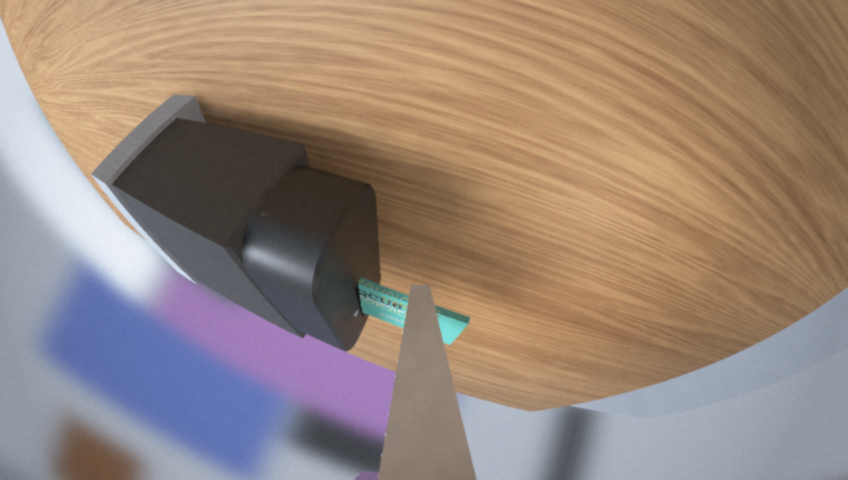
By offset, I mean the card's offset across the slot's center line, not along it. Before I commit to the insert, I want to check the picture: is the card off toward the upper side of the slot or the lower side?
It's off toward the upper side in the picture.

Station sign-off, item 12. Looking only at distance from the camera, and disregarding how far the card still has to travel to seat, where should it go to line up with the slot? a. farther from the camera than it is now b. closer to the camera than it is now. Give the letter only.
a

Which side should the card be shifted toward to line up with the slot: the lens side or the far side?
the far side

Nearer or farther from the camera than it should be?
nearer

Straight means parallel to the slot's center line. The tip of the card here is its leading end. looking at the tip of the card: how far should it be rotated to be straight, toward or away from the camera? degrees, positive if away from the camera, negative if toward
+2°

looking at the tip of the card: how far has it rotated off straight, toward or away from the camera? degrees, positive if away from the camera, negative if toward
-2°

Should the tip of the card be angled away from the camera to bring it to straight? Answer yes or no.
yes
